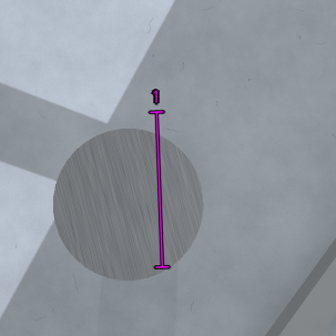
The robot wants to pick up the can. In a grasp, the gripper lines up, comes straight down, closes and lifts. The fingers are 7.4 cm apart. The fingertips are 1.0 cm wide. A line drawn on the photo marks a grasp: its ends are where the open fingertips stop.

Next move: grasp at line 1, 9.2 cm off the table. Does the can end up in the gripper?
Yes.
